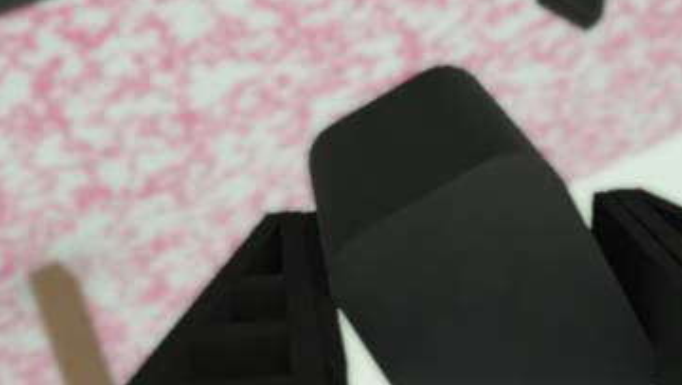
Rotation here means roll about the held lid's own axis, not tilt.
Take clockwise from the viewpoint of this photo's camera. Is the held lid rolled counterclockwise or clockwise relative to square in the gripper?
counterclockwise
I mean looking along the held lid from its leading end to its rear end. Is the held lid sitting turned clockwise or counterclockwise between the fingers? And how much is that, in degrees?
clockwise, 28°
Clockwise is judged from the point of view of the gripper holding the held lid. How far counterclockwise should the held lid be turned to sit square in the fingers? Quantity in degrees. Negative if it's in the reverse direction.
-28
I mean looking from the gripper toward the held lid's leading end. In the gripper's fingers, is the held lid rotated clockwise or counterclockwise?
counterclockwise
